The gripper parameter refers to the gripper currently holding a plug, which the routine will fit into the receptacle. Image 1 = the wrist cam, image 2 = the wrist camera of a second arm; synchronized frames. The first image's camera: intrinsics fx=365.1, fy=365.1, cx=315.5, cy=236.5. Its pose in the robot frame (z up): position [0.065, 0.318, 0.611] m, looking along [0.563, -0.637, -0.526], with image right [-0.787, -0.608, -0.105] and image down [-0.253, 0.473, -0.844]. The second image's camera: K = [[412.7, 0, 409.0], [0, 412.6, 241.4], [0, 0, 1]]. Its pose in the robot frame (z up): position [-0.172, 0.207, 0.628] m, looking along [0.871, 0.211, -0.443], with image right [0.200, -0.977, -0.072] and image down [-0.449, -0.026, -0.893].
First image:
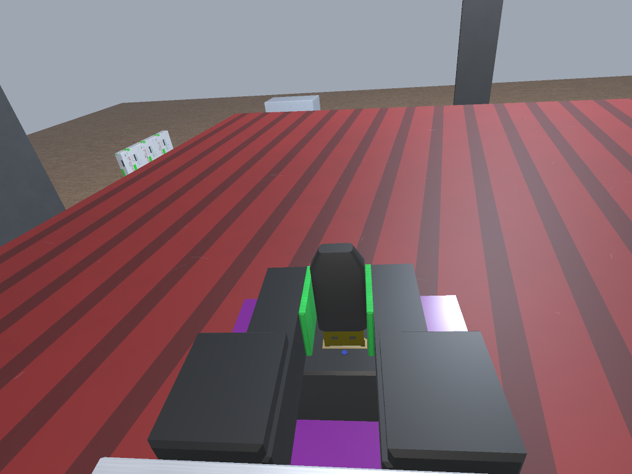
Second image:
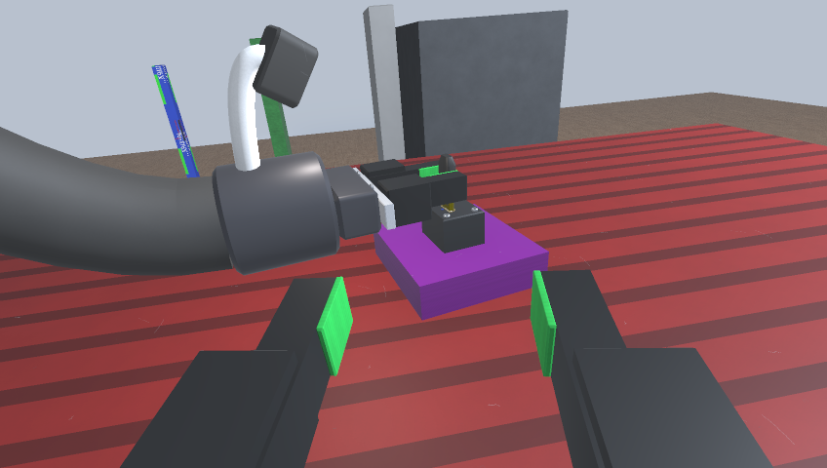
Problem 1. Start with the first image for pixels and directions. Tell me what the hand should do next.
It's lined up and straight, so slide it straight in.
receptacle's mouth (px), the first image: [344, 341]
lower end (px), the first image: [344, 341]
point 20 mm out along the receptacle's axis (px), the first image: [341, 299]
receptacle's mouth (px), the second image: [448, 208]
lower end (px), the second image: [448, 207]
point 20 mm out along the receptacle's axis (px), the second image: [447, 183]
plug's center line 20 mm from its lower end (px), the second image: [447, 182]
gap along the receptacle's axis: 0.2 mm
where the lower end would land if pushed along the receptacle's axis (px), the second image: [448, 208]
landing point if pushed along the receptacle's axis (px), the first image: [344, 341]
